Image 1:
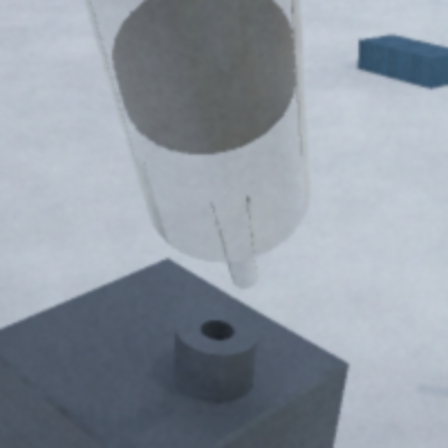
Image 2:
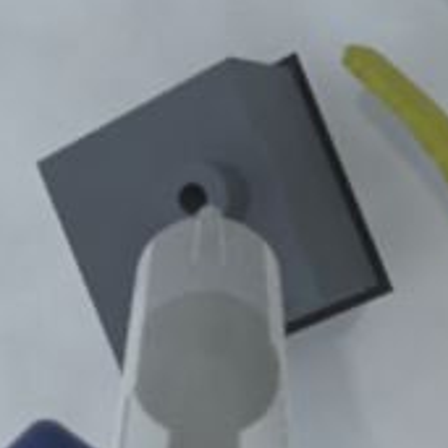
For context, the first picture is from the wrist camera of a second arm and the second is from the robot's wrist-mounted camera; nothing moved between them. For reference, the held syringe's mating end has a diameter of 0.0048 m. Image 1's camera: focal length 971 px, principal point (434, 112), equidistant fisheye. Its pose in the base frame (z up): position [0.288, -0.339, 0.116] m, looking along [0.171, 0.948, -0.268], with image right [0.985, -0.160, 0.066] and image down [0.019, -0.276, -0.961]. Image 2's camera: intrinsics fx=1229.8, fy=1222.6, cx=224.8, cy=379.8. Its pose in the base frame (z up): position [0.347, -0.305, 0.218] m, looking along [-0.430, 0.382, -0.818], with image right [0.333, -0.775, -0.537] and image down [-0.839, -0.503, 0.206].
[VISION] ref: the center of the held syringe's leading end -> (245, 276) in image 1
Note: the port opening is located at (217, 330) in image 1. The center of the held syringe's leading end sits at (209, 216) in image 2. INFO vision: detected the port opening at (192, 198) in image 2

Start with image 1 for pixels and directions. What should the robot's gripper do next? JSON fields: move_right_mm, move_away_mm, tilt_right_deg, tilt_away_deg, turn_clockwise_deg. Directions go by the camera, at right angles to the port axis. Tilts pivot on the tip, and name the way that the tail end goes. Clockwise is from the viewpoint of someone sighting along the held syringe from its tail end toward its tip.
{"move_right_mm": -3.2, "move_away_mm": 11.3, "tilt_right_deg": 9, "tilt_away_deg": 31, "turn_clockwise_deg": 0}
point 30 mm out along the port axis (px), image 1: (237, 158)
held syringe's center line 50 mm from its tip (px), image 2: (205, 385)
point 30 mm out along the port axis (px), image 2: (104, 203)
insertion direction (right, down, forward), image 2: [0.42, -0.16, 0.90]
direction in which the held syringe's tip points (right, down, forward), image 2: [0.00, -0.53, 0.85]
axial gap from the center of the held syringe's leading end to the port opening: 17 mm
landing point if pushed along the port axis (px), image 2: (253, 212)
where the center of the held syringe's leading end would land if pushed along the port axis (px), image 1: (233, 375)
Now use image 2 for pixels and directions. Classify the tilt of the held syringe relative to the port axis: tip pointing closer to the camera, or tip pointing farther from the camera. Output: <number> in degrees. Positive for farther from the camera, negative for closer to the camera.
23.0
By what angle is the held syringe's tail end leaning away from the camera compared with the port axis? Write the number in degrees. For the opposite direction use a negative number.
-23.0
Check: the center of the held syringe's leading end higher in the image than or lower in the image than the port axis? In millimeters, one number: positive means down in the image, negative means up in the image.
3
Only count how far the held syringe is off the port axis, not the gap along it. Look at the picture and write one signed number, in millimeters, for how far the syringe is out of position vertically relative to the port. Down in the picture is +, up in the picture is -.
+3 mm
